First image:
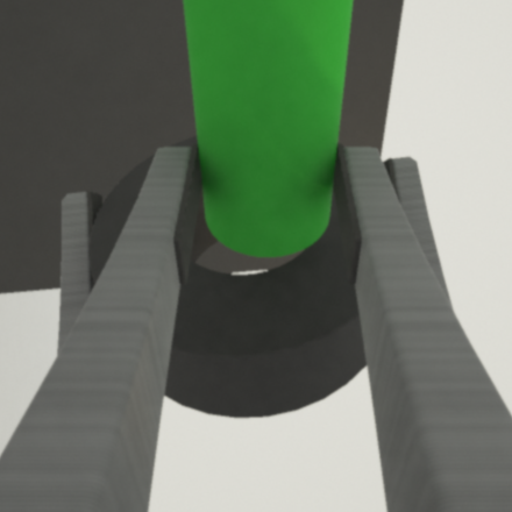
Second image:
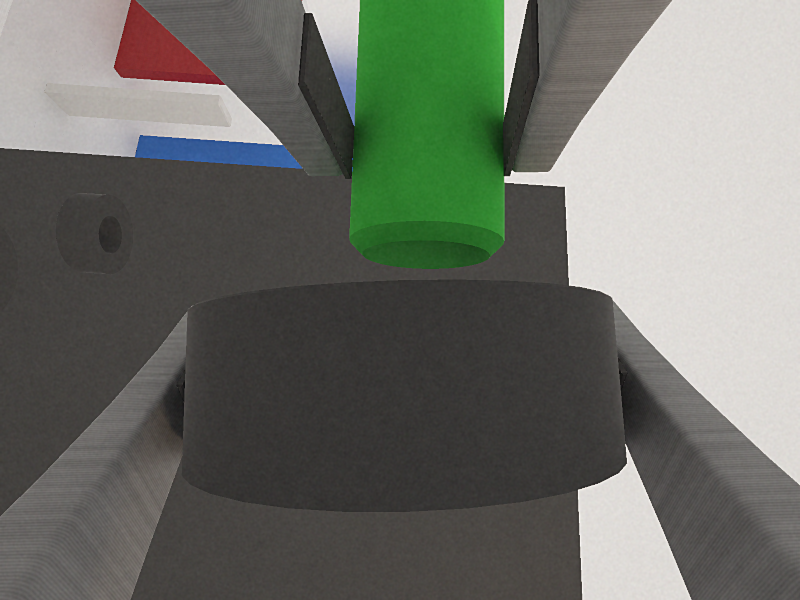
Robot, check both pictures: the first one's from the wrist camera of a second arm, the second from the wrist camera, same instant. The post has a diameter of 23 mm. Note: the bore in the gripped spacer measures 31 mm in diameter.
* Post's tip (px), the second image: (425, 256)
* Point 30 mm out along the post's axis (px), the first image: (267, 312)
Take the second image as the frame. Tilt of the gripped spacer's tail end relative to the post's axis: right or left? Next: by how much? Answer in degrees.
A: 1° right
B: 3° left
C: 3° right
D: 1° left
C
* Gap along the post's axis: 7.9 mm
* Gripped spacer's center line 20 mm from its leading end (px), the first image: (252, 276)
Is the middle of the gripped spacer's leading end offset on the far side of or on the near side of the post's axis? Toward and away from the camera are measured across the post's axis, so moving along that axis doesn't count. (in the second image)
Far side
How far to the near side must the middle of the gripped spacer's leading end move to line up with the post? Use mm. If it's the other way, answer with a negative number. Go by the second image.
8.7
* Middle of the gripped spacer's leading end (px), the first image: (245, 215)
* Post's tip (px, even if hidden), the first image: (267, 217)
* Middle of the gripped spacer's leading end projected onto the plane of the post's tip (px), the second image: (401, 267)
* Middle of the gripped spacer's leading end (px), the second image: (400, 313)
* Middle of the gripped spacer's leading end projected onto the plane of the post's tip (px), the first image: (244, 187)
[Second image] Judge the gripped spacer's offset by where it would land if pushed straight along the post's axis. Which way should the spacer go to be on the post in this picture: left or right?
right
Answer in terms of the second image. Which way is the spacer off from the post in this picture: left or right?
left
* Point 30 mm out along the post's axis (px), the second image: (421, 463)
